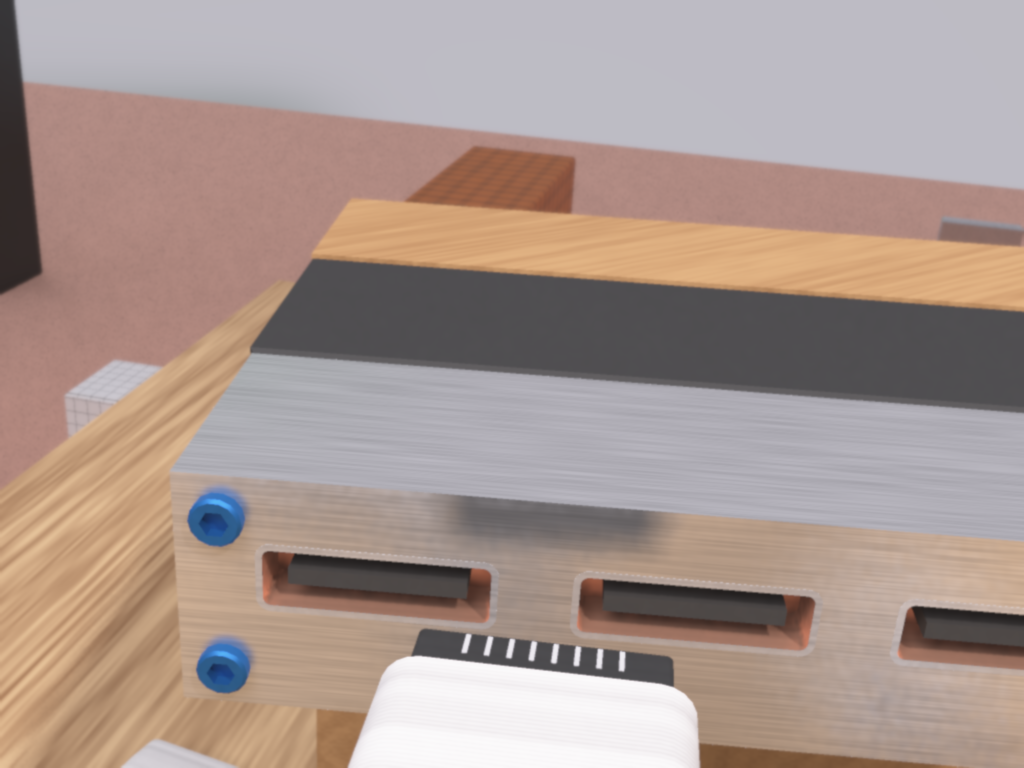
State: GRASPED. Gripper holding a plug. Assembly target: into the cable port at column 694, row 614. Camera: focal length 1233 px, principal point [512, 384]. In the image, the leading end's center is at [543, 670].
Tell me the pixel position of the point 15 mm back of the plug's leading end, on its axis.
[529, 758]
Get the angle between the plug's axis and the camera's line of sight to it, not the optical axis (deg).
34°
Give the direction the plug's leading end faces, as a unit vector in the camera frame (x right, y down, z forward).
[0.11, -0.35, 0.93]
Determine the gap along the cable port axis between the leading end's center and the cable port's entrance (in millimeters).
15.8 mm
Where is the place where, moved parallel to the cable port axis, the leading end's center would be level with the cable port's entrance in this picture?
[549, 588]
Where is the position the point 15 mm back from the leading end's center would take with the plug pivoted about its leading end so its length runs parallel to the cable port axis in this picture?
[536, 766]
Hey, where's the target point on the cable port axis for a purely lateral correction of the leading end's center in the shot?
[704, 698]
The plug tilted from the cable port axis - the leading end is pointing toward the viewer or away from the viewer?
away
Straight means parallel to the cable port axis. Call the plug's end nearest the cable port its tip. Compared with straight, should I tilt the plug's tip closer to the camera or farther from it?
Closer to the camera.
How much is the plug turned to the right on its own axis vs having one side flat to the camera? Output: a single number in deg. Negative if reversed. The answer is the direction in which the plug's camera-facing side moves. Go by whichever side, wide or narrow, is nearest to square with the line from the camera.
-4
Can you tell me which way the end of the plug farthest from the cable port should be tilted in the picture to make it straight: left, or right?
Right
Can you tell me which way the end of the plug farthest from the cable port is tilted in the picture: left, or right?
Left
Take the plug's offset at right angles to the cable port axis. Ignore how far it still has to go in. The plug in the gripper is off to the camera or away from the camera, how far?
To the camera, 3.8 mm.
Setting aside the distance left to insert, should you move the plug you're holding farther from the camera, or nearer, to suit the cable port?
Farther
